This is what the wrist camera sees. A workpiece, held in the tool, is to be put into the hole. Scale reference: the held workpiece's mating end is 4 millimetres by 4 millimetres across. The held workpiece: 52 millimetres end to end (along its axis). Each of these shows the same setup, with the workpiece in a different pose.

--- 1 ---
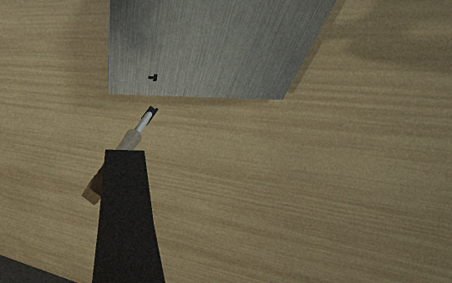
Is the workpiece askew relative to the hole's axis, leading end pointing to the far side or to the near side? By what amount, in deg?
7° to the far side
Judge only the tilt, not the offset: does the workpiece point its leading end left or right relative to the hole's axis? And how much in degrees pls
28° right
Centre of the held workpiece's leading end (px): (153, 108)

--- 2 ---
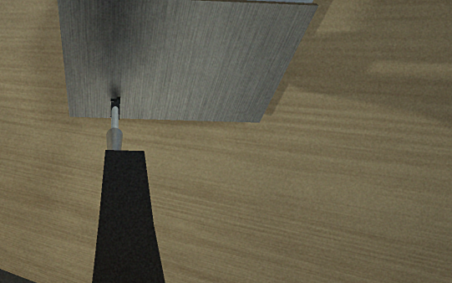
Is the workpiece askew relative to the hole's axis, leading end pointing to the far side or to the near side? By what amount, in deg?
0°
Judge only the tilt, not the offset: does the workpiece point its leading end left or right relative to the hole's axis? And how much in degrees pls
0°
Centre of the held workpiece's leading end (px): (115, 102)

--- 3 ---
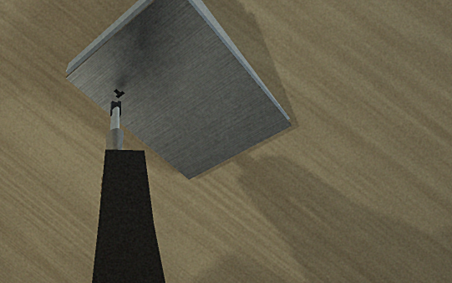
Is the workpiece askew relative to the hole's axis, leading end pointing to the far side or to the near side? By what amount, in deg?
7° to the near side
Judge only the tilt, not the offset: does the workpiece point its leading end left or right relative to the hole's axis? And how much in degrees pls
3° left
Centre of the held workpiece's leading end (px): (115, 102)

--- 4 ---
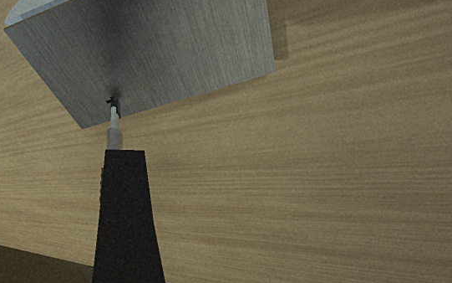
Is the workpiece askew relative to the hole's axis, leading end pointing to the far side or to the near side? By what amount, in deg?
0°
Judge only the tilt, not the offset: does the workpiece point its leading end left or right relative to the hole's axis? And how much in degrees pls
0°
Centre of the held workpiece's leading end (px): (115, 102)

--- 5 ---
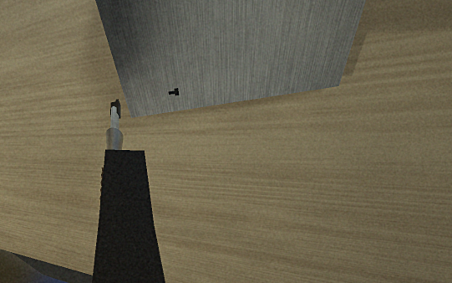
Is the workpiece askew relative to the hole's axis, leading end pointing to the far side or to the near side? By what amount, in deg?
0°
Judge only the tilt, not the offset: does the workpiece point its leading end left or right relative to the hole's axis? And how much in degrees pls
0°
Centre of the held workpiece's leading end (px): (115, 102)

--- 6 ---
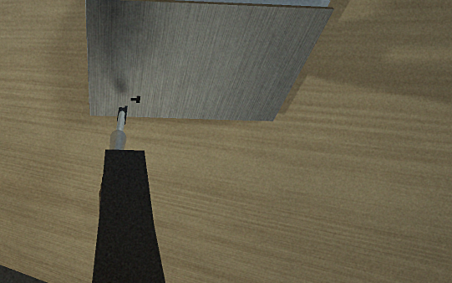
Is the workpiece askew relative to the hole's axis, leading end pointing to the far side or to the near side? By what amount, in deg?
5° to the far side
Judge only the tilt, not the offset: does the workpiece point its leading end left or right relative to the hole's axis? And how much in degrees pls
6° right
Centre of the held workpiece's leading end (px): (123, 108)

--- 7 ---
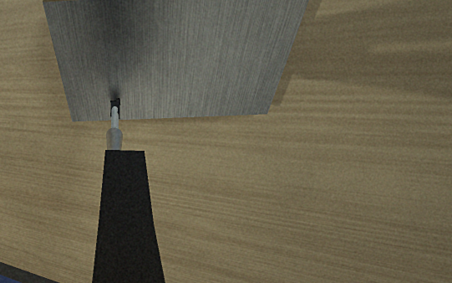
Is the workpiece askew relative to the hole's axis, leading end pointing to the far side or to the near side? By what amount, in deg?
0°
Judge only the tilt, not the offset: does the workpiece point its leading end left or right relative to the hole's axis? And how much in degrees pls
0°
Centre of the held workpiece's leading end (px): (115, 102)

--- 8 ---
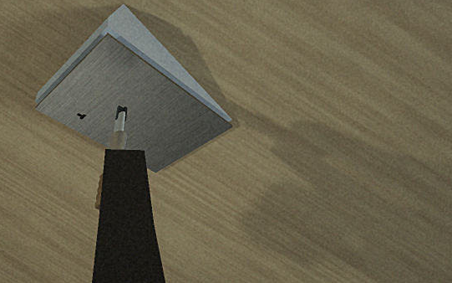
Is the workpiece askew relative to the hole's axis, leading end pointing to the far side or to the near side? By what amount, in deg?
4° to the far side
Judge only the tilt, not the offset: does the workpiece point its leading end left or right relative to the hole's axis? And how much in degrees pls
5° right
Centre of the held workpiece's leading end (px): (121, 108)
